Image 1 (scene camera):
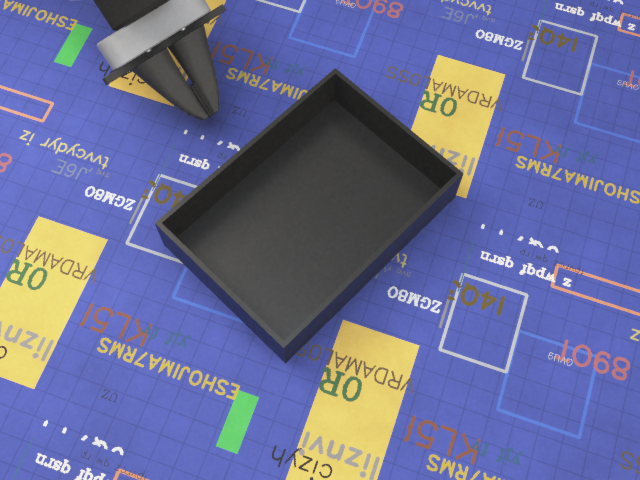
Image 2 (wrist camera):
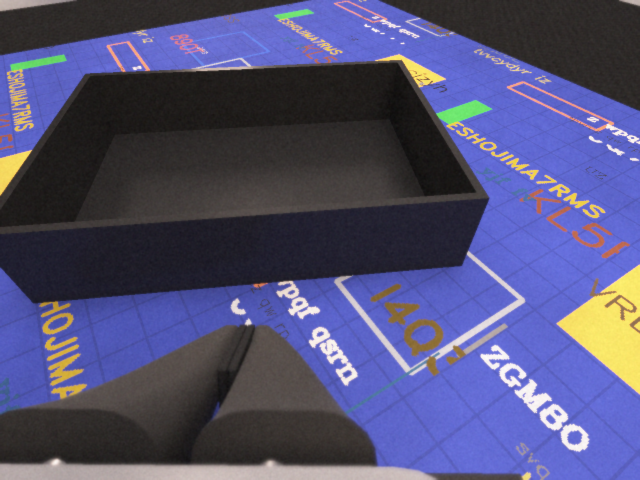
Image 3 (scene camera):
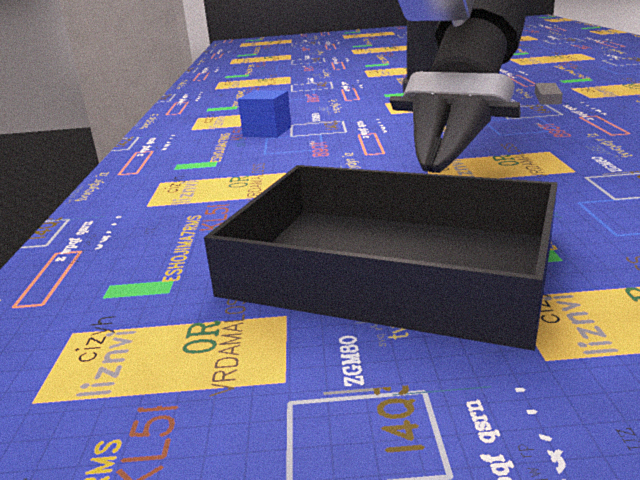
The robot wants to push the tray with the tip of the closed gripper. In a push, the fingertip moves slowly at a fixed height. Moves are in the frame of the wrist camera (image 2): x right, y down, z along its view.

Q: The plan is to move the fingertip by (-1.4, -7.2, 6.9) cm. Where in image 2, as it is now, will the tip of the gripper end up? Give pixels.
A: (246, 165)

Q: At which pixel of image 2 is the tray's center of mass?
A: (253, 170)

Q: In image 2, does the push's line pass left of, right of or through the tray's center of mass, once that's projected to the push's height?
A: Through it

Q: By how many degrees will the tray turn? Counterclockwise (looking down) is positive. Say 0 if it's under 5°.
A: 0
